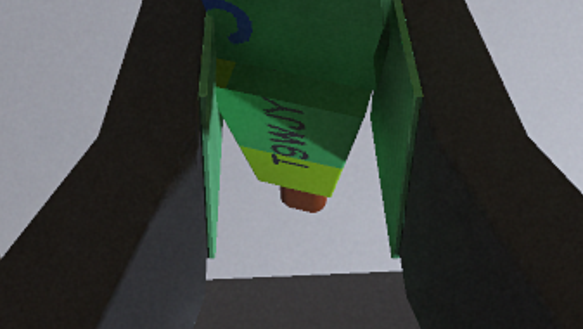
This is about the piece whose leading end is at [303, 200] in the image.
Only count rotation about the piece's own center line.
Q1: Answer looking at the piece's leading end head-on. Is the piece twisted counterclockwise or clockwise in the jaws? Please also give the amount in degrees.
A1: counterclockwise, 17 degrees

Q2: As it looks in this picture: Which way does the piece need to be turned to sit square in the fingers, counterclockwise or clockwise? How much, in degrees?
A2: counterclockwise, 17 degrees
